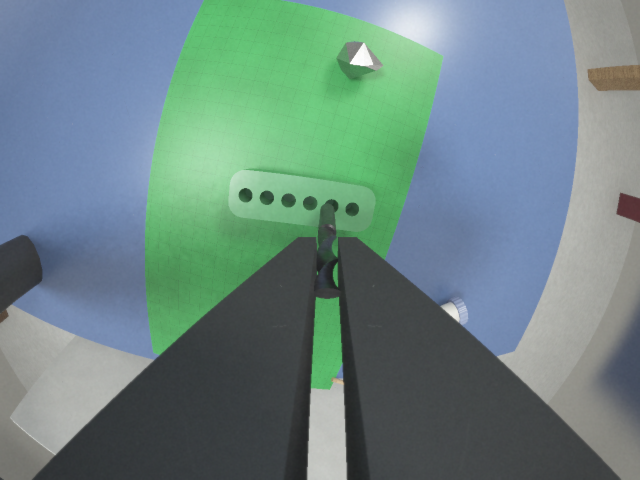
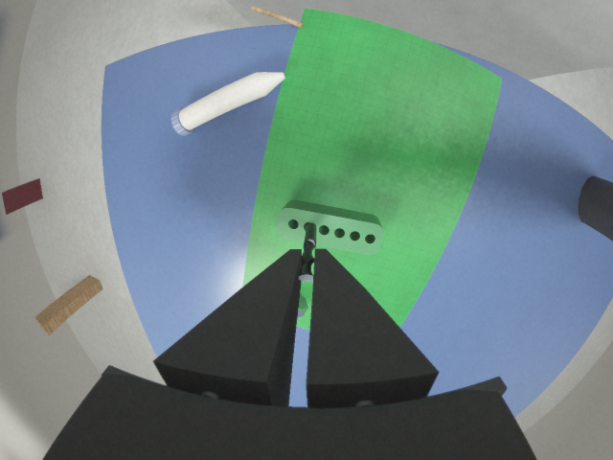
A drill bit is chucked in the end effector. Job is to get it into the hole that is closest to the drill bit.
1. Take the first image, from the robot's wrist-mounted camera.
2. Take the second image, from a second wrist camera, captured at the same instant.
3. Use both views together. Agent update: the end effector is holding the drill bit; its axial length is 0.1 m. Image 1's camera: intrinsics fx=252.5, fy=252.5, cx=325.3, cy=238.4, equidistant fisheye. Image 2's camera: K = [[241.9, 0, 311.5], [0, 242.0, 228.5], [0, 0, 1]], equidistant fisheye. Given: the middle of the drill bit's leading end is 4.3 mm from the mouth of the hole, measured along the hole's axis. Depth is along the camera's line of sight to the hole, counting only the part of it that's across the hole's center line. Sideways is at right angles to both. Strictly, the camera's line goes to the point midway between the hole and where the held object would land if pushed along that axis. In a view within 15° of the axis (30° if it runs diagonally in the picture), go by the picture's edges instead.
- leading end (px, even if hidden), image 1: (327, 209)
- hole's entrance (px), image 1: (331, 206)
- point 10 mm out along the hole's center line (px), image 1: (333, 209)
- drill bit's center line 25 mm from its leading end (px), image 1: (327, 221)
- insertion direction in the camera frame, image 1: [-0.11, -0.31, 0.94]
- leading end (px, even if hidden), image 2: (311, 227)
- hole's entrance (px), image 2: (308, 227)
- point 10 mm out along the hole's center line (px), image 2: (307, 231)
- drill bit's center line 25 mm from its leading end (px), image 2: (310, 235)
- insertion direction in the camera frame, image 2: [0.14, -0.37, 0.92]
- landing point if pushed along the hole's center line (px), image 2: (312, 225)
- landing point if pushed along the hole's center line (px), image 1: (326, 208)
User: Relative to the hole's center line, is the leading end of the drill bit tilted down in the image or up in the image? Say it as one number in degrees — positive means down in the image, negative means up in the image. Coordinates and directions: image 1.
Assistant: -4
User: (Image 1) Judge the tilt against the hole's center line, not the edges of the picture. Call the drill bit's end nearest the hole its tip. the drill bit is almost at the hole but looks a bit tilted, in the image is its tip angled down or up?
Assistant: its tip is angled up.
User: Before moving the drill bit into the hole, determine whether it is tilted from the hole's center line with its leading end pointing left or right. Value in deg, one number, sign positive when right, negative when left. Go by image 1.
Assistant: 7
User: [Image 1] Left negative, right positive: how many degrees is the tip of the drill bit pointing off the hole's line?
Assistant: 7°
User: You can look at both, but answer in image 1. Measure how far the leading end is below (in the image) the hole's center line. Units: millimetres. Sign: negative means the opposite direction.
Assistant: 1.7
